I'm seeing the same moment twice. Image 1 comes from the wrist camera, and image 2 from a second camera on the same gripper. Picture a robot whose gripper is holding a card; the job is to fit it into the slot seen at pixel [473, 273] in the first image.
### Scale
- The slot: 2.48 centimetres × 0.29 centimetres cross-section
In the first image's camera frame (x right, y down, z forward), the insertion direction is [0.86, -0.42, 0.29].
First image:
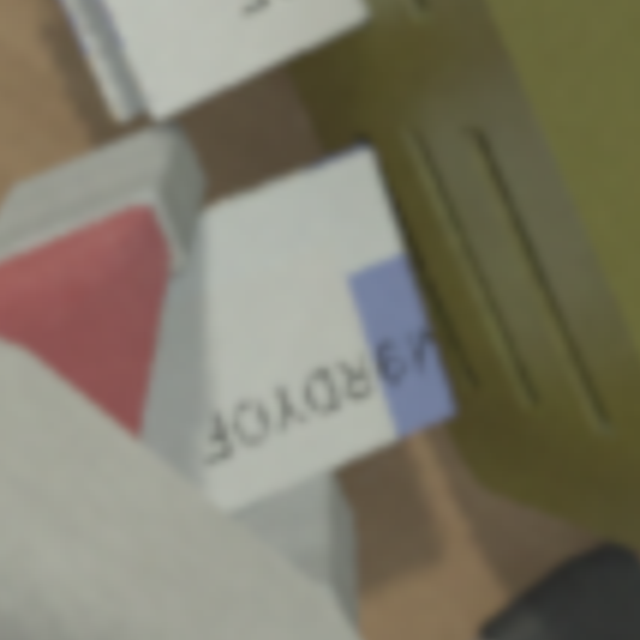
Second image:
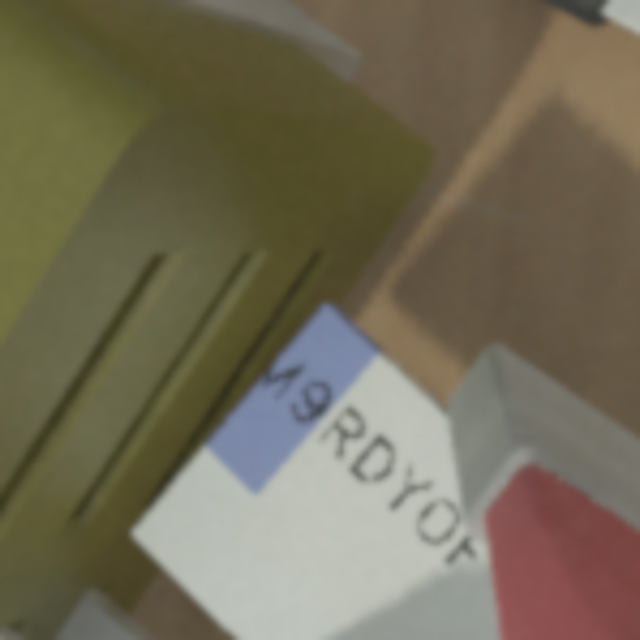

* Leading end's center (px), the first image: [409, 279]
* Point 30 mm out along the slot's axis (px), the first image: [156, 442]
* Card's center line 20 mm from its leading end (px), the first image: [198, 368]
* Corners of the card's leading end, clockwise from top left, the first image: [362, 147], [370, 148], [455, 412], [446, 408]
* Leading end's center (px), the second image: [230, 419]
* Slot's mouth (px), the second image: [161, 396]
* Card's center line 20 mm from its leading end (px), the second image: [417, 597]
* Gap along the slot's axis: 3.3 mm
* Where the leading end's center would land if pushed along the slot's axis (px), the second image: [198, 393]
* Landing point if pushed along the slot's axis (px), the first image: [441, 263]

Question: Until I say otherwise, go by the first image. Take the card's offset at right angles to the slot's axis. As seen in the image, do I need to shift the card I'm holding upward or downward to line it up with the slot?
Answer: downward

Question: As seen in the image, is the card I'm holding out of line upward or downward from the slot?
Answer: upward

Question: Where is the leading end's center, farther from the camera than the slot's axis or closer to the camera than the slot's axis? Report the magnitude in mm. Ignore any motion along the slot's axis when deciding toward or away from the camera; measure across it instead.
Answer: Farther, 6.4 mm

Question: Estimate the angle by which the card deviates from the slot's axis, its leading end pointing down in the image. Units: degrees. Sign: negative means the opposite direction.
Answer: 5

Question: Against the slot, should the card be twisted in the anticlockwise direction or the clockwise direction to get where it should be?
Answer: anticlockwise

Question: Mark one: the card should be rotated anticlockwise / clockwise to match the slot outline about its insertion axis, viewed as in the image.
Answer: anticlockwise

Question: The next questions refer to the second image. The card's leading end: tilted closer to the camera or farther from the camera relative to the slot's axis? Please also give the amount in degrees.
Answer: Closer, 1°

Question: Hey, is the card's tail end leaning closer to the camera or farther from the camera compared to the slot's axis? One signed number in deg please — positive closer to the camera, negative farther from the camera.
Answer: -1

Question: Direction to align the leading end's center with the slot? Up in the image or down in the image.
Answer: Down

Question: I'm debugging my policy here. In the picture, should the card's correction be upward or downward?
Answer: Downward
